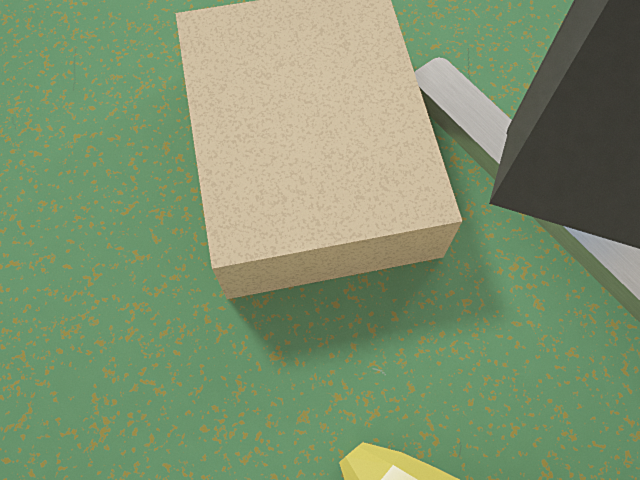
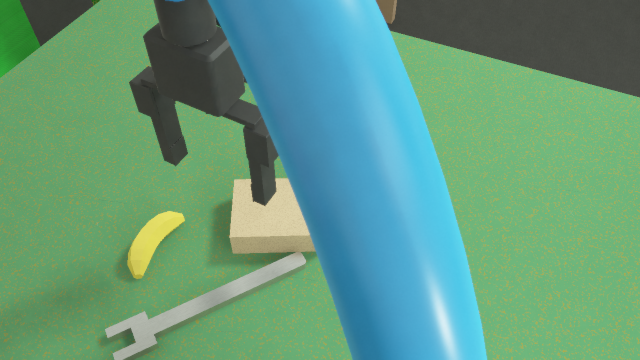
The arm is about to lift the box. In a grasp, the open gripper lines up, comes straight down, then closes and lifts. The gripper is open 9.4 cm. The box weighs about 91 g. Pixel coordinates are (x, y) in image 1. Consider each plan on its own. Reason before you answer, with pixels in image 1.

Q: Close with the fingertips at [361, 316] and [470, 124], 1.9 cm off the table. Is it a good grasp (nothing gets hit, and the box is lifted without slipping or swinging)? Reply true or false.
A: Way in: clear.
The fingers overlap it by 1.7 cm from their tips.
They meet a corner or a slope.
That's too steep for friction to hold.
Answer: false

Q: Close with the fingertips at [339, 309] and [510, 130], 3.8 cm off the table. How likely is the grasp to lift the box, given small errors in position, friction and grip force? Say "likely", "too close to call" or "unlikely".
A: Way in: clear.
Between the pads: nothing. They close 0.3 cm short of it.
Answer: unlikely
